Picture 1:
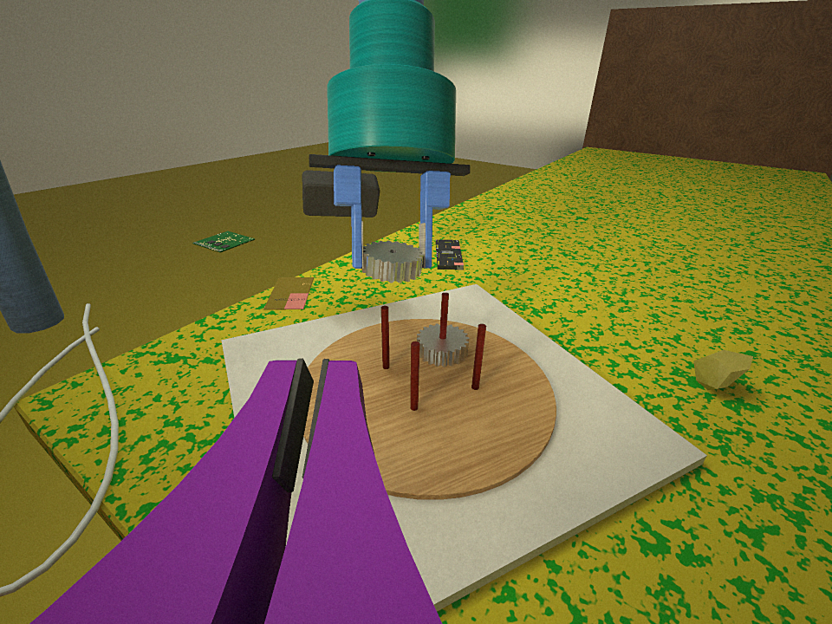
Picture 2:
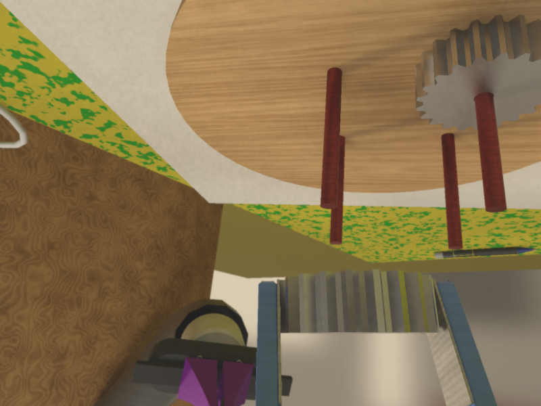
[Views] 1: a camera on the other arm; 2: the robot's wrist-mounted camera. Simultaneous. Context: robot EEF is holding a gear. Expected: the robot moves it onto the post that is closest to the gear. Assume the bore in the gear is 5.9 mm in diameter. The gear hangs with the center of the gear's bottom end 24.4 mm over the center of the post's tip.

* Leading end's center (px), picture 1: (391, 269)
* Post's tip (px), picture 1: (384, 307)
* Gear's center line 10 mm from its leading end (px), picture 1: (392, 256)
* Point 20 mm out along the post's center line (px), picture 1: (384, 281)
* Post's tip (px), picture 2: (328, 206)
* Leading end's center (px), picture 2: (352, 281)
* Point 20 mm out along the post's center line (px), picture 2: (326, 268)
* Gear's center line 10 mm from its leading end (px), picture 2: (355, 319)
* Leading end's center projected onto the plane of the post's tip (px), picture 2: (354, 199)
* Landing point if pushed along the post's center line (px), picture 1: (391, 301)
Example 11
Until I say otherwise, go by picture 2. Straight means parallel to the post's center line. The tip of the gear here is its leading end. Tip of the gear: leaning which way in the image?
Left
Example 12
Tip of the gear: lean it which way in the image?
Right
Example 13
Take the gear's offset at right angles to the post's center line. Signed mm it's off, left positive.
-8 mm
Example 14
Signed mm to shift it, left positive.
8 mm
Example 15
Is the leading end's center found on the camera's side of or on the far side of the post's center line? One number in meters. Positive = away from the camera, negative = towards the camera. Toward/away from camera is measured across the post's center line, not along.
-0.007
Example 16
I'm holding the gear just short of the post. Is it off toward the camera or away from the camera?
It's off toward the camera.
